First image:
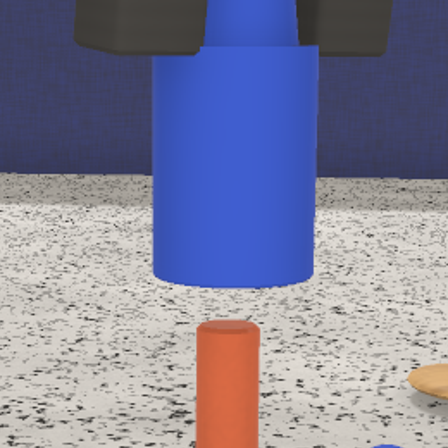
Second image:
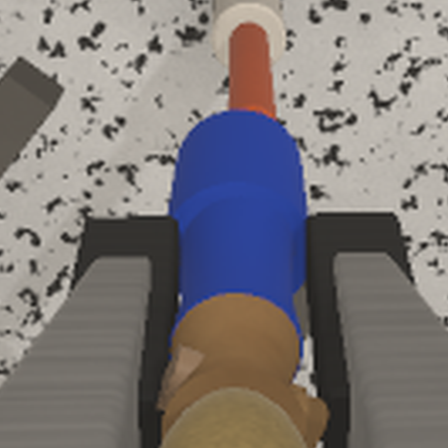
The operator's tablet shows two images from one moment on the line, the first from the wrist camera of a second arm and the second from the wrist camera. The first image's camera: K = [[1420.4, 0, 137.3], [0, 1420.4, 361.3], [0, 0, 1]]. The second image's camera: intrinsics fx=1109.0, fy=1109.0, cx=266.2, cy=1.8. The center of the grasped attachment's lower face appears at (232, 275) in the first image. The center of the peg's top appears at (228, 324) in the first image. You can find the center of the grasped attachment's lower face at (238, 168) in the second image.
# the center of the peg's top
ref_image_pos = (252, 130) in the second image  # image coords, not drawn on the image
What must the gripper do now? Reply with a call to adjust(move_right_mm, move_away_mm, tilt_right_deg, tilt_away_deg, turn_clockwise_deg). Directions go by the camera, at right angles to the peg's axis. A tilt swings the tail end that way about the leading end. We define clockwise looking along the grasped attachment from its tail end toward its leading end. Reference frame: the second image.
adjust(1.9, -2.9, 1, -1, 0)
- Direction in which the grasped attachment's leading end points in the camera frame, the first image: [0.00, 0.98, 0.22]
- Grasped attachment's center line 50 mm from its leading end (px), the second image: (234, 416)
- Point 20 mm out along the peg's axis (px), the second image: (255, 193)
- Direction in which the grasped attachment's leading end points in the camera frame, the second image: [-0.02, -0.25, 0.97]
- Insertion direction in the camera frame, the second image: [-0.03, -0.24, 0.97]
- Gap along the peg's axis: 0.5 cm
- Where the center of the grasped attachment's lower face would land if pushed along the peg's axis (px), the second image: (238, 152)
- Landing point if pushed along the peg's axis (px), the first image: (232, 330)
